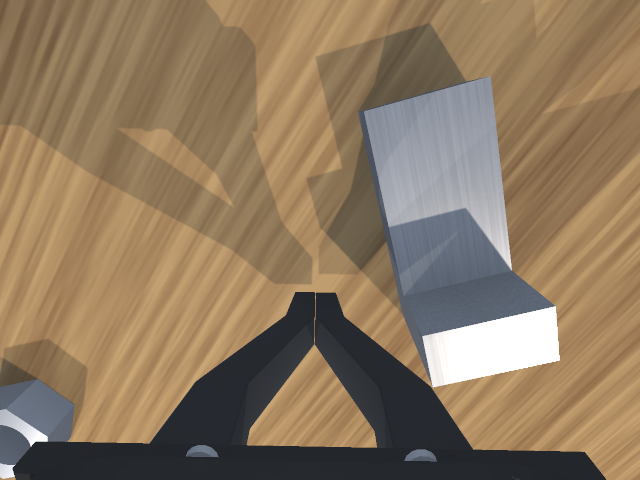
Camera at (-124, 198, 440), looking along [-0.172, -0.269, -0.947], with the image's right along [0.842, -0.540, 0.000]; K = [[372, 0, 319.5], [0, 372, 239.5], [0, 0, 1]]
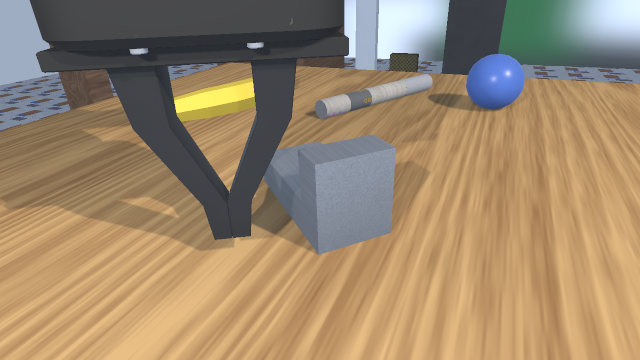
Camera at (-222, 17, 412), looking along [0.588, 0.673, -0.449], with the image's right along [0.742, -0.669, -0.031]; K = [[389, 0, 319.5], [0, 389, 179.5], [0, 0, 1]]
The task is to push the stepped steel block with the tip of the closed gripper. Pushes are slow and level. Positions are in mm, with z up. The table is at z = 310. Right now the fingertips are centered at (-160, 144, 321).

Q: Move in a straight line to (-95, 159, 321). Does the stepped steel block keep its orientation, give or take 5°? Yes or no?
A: No
